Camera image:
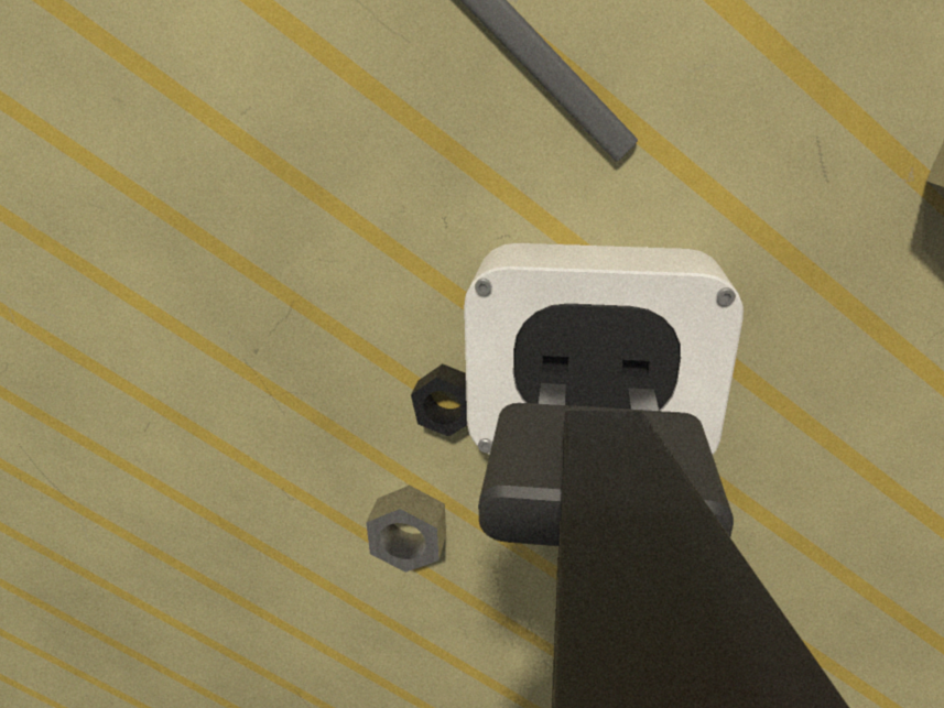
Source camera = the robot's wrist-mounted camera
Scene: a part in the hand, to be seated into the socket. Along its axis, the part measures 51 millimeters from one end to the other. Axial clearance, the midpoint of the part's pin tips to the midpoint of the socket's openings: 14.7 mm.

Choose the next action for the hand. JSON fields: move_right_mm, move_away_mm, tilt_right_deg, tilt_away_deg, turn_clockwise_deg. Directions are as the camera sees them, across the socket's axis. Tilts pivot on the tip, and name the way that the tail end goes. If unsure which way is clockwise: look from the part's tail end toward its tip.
{"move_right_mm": 0.0, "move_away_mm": 0.0, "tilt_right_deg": 0, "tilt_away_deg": 0, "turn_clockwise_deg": 0}
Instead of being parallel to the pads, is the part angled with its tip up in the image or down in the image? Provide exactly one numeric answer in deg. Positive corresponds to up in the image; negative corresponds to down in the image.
0
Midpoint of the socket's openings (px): (595, 366)
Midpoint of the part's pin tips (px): (596, 392)
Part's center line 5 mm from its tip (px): (596, 401)
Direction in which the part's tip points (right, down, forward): [0.11, -0.43, 0.90]
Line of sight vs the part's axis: 29°
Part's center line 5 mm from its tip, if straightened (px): (596, 401)
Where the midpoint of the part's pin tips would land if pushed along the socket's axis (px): (595, 366)
